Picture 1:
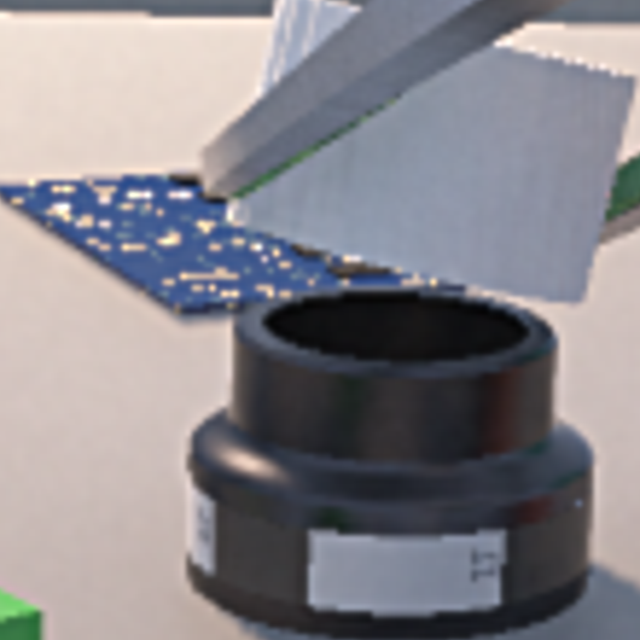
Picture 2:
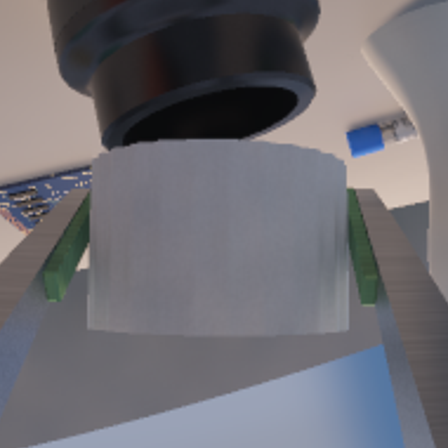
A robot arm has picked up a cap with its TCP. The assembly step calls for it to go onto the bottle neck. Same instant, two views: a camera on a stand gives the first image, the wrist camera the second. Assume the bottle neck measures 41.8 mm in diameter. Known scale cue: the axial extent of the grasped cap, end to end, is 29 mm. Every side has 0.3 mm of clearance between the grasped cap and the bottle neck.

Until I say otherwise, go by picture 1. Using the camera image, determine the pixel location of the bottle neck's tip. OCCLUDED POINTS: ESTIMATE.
(396, 325)

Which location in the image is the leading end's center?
(406, 259)

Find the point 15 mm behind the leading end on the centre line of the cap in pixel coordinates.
(433, 144)

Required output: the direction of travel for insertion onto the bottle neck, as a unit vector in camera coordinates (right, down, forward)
[-0.06, 0.95, 0.30]

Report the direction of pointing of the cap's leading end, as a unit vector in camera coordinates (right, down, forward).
[-0.24, 0.96, 0.11]

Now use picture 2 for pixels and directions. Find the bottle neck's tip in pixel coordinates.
(211, 123)

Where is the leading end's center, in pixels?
(219, 168)

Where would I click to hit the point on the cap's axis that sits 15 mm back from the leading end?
(218, 249)

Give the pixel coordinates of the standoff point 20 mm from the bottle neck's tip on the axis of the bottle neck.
(237, 225)

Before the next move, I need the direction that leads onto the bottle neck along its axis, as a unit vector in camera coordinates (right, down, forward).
[-0.26, -0.94, 0.21]

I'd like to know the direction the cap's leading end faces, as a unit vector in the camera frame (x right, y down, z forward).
[0.00, -0.98, 0.19]

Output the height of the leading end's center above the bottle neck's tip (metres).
0.0089

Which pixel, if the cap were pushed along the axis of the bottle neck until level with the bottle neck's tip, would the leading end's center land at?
(207, 123)

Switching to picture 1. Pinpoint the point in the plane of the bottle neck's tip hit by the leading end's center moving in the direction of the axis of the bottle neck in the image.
(404, 326)

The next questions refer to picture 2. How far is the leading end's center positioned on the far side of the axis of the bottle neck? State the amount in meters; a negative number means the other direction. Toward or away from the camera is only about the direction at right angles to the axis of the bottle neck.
-0.0009
